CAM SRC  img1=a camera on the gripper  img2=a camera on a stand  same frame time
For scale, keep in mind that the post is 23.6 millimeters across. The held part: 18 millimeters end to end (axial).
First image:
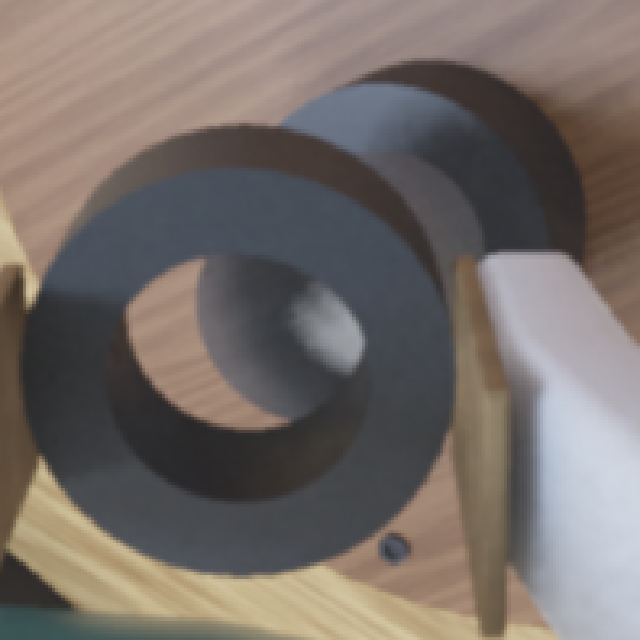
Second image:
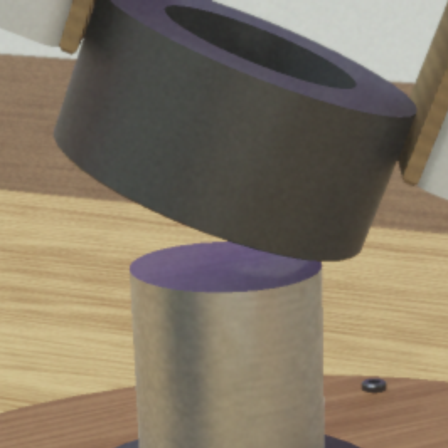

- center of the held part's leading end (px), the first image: (247, 317)
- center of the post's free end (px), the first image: (297, 317)
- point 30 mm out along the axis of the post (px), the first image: (168, 413)
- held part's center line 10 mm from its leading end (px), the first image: (242, 351)
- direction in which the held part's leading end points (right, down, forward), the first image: [0.01, -0.34, 0.94]
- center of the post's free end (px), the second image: (226, 265)
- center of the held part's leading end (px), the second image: (209, 190)
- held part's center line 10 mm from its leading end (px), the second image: (237, 112)
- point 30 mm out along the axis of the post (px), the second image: (217, 11)
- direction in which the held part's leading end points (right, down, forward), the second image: [-0.37, 0.84, 0.41]
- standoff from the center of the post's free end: 9 mm
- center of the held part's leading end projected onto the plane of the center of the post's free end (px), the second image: (212, 260)
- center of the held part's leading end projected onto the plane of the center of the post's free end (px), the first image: (281, 293)
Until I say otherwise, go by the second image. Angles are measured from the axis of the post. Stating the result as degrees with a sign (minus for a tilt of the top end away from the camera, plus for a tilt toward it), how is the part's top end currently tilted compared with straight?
+1.7°
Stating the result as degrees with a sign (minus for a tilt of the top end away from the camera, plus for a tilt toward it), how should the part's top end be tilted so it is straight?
-1.7°
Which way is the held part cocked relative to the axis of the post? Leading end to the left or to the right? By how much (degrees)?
21.4 degrees left
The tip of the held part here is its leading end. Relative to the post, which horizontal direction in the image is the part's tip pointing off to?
Left
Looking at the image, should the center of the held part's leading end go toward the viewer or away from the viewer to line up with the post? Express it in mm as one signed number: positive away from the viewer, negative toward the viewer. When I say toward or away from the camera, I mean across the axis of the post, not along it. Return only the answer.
-2
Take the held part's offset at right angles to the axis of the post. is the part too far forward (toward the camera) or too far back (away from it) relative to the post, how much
too far back, 2 mm
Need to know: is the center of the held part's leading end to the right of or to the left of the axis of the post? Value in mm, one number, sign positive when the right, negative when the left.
-2
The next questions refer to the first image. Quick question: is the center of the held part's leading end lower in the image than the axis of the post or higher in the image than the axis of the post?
higher
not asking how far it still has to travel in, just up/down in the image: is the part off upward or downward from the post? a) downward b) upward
b
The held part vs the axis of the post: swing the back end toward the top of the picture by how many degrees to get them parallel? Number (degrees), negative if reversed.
0.6
